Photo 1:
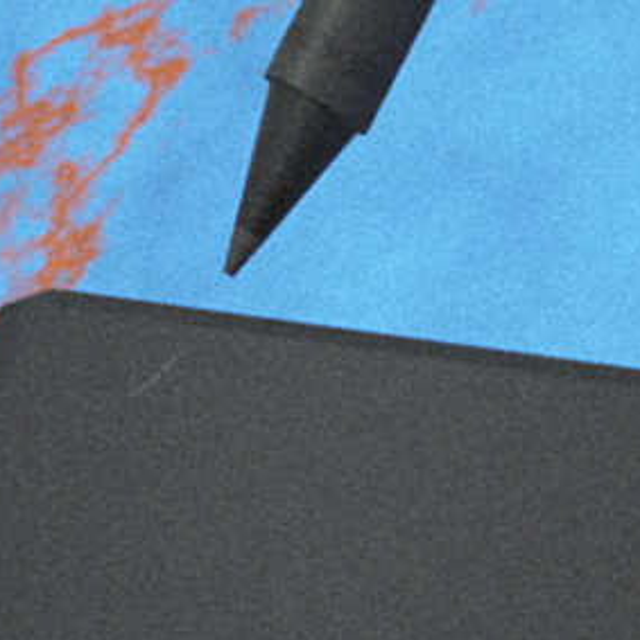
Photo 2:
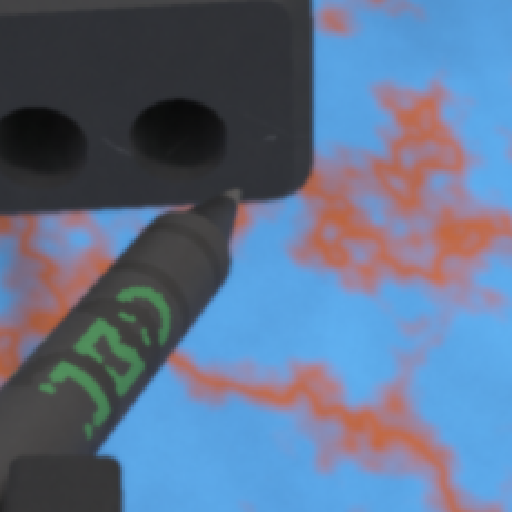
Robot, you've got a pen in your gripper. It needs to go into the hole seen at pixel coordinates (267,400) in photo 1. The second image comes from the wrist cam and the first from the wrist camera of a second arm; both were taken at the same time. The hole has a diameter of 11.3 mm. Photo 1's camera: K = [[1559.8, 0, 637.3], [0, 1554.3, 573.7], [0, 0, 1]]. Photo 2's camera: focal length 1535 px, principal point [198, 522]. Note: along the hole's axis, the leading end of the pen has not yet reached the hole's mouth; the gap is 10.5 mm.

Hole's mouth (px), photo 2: [178, 141]
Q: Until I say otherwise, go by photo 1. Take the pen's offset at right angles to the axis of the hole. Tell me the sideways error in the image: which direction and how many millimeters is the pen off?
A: Left, 5.9 mm
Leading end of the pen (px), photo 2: [236, 192]
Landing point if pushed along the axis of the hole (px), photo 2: [234, 134]
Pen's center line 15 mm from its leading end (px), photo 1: [309, 117]
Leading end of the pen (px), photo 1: [227, 275]
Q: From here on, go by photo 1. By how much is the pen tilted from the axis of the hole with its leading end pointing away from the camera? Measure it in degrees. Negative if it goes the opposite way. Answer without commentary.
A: 22
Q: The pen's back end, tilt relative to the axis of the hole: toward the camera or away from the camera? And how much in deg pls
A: 22 degrees toward
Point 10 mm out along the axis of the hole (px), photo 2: [178, 197]
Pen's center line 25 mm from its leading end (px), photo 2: [153, 294]
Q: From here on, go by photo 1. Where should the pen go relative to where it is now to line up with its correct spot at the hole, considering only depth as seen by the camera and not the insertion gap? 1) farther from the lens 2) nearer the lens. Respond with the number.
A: 2
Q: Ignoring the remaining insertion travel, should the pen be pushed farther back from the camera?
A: No.
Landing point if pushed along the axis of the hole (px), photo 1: [194, 387]
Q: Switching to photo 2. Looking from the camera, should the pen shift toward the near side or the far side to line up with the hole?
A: Far side
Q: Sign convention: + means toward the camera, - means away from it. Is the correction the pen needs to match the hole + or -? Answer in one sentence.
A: The correction is -.
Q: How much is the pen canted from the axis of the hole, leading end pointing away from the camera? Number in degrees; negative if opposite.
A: 15
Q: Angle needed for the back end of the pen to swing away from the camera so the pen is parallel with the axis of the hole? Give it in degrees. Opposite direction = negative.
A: 15
